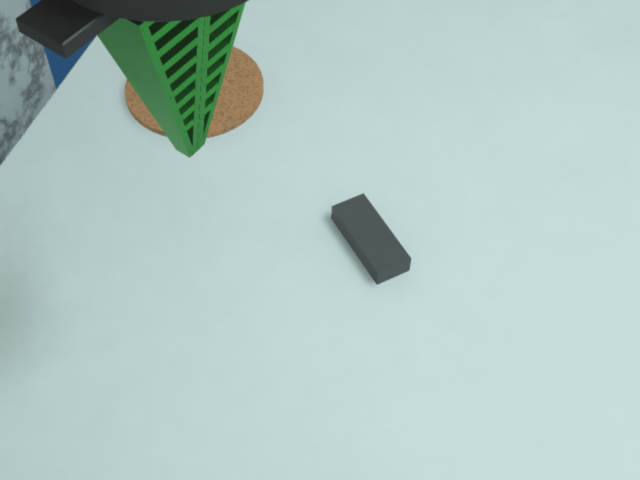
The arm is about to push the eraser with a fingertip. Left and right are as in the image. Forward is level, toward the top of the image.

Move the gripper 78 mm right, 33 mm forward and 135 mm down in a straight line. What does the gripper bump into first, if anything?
Nothing
